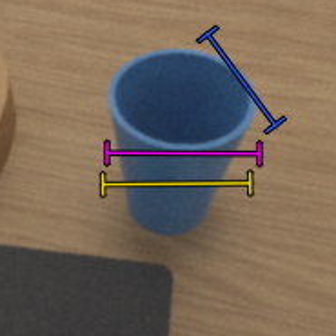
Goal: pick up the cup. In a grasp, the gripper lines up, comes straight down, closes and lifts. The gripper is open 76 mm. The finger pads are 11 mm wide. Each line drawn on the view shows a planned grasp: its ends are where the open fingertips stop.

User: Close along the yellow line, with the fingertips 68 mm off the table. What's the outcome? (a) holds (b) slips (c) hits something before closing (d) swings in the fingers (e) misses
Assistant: b
